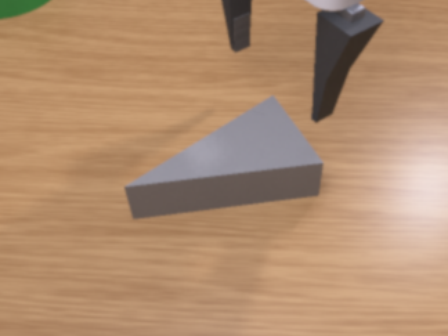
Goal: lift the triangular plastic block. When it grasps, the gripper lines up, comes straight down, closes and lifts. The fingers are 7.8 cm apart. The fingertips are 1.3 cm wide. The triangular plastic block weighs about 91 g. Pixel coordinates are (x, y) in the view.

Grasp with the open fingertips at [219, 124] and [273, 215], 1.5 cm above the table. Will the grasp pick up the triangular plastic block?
Yes
